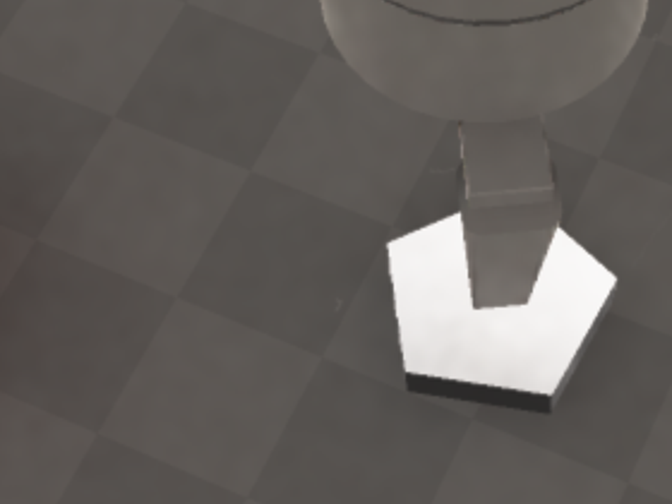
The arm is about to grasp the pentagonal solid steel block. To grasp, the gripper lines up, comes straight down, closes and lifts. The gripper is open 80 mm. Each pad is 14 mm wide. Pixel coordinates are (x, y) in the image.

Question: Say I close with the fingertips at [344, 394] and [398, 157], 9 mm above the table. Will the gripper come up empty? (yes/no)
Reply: yes
